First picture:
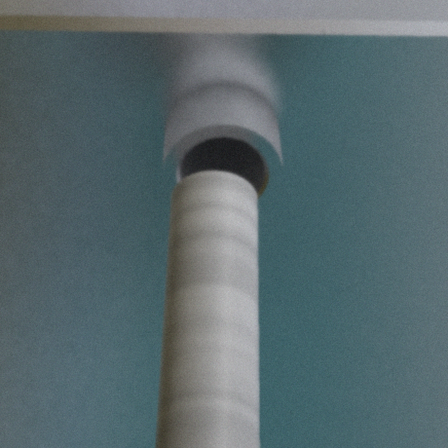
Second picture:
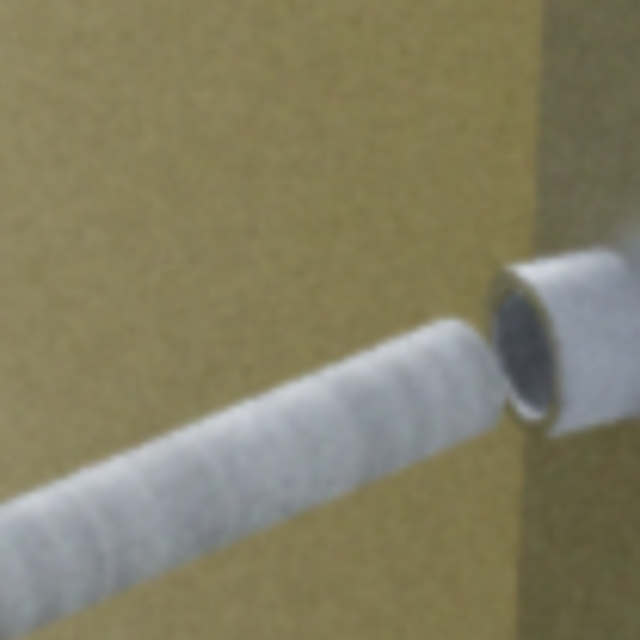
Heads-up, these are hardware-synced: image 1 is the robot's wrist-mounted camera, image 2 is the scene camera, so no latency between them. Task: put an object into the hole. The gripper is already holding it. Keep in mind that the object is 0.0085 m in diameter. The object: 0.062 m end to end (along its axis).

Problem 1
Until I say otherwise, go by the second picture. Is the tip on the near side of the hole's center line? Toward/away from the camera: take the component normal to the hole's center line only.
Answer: no
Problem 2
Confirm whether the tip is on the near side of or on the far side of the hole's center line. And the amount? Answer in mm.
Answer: 0.7 mm to the far side
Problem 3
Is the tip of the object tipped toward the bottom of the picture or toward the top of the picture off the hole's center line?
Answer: up
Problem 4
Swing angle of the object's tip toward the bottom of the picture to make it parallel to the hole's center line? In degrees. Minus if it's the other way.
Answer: 8
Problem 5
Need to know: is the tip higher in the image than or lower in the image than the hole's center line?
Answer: lower
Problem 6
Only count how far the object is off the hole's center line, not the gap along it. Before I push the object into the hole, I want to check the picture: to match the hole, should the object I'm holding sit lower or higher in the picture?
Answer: higher
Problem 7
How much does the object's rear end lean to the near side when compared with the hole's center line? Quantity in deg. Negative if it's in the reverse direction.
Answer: 11
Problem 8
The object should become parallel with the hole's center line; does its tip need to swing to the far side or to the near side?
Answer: near side
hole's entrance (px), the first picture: (222, 175)
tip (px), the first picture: (214, 199)
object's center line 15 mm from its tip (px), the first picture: (210, 328)
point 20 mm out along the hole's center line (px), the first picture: (225, 308)
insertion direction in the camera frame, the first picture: [-0.01, -0.56, 0.83]
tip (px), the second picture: (464, 375)
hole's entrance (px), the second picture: (522, 353)
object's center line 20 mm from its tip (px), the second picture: (246, 469)
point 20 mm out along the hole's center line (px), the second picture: (271, 411)
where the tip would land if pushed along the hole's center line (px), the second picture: (520, 362)
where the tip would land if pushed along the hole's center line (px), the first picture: (213, 172)
